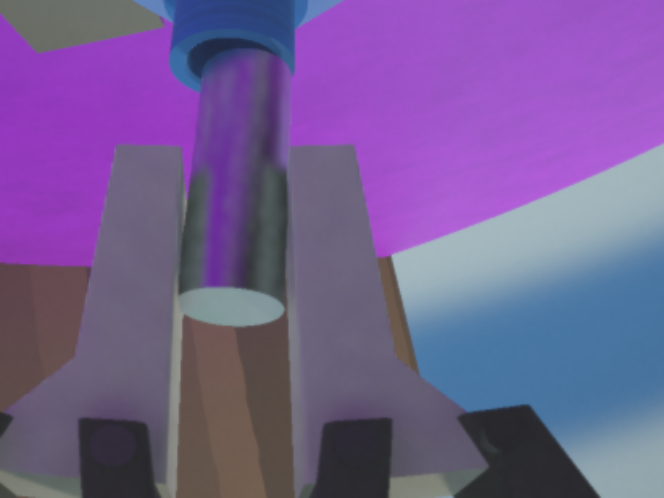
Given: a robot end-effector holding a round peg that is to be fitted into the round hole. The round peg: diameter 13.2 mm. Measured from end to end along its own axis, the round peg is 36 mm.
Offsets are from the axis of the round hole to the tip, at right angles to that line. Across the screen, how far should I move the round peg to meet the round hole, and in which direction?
2.3 mm to the left

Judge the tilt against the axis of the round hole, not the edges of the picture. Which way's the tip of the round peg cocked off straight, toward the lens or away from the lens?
Away

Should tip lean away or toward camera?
toward

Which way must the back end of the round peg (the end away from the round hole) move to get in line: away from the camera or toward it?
Away from the camera
